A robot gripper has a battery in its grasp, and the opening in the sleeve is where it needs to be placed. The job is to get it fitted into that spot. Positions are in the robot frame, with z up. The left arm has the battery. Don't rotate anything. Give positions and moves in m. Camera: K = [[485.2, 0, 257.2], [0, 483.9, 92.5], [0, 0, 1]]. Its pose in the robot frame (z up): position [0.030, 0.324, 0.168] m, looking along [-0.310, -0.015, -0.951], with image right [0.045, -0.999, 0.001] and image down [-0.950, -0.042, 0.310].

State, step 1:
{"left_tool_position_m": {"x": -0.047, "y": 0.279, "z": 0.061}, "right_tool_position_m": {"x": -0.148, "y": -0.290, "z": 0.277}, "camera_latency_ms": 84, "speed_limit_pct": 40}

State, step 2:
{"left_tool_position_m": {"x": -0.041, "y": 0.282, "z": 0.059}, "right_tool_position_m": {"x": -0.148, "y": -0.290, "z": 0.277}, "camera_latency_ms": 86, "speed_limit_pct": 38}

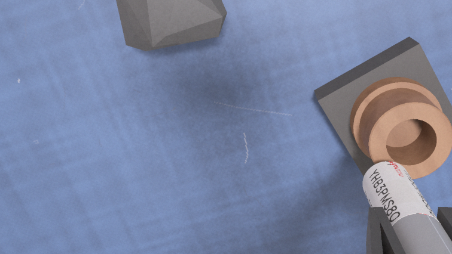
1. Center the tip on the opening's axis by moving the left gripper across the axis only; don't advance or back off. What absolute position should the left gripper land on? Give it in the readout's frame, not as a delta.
{"x": -0.029, "y": 0.275, "z": 0.059}

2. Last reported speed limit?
38%
